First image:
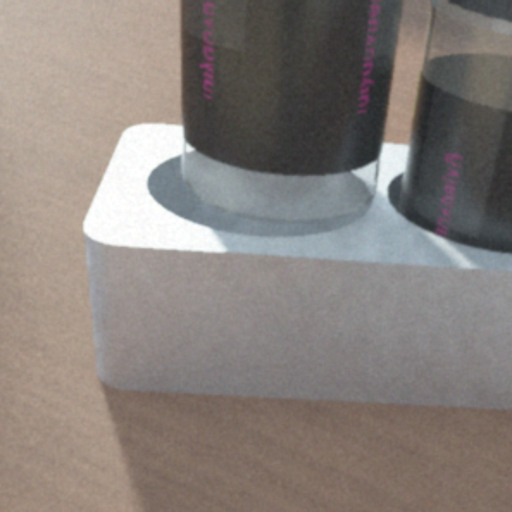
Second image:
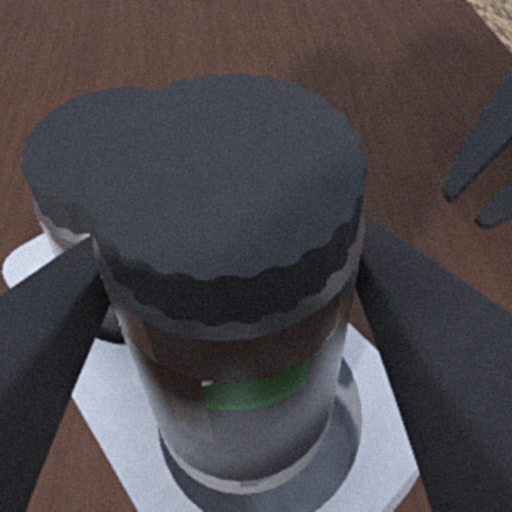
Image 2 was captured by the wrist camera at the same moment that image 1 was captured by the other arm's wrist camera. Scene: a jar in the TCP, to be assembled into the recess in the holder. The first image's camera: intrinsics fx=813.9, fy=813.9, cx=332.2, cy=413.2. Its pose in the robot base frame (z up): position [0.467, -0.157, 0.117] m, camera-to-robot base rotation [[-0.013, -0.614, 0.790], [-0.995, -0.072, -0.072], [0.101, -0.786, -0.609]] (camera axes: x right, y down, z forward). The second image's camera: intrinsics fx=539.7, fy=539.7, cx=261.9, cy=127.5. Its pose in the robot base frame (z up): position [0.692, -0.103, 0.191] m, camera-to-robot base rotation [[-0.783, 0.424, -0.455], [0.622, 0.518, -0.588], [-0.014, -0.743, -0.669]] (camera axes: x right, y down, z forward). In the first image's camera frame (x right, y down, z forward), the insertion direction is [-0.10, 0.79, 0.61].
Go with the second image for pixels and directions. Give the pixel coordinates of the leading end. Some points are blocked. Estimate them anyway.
(245, 394)
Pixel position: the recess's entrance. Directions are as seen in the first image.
(260, 186)
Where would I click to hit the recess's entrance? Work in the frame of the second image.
(259, 405)
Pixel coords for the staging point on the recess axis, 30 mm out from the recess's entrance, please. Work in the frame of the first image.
(267, 57)
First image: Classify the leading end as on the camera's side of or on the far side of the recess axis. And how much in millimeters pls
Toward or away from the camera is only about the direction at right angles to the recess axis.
1.4 mm to the far side
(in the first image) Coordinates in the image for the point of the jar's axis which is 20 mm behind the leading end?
(285, 102)
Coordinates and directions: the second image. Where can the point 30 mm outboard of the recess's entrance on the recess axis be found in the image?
(257, 354)
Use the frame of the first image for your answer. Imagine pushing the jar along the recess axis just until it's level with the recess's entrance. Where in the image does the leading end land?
(280, 186)
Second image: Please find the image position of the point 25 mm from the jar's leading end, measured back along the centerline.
(241, 352)
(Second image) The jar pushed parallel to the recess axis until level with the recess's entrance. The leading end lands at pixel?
(245, 394)
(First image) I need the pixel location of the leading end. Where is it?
(280, 185)
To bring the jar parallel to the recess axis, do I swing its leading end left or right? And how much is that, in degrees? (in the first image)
0°
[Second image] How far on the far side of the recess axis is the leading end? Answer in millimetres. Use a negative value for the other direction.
3.1
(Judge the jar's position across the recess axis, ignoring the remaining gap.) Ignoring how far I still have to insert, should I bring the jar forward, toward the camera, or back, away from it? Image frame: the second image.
I should bring it forward.
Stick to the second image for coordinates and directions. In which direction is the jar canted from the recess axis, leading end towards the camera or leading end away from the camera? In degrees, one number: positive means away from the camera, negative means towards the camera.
0
